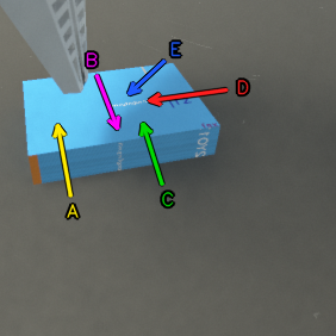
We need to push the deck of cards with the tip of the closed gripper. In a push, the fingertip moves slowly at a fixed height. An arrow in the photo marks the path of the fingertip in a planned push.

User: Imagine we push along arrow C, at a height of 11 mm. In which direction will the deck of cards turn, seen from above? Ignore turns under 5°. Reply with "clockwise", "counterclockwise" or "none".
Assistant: counterclockwise
